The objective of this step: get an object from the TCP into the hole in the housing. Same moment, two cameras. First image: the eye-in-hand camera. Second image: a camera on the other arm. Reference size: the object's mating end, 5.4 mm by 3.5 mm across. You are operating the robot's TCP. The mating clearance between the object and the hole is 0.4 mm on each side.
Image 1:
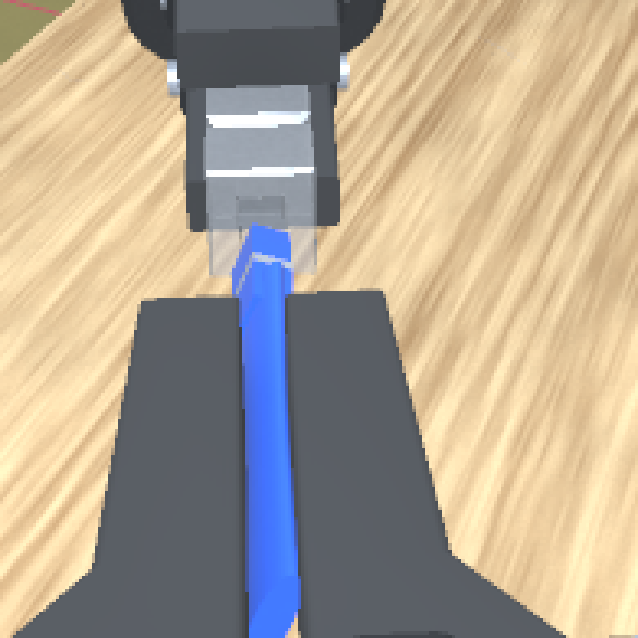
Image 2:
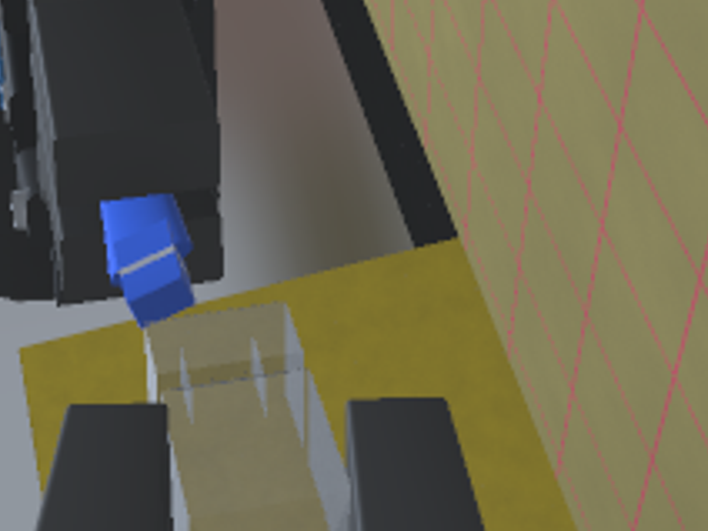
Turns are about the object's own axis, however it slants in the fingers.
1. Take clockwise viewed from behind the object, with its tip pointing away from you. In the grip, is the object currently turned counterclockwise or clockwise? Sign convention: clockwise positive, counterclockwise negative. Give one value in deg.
21
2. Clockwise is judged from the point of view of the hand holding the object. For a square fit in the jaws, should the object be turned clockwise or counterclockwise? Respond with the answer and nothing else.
Counterclockwise
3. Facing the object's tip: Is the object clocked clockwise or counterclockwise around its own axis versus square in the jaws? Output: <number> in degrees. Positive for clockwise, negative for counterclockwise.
-21
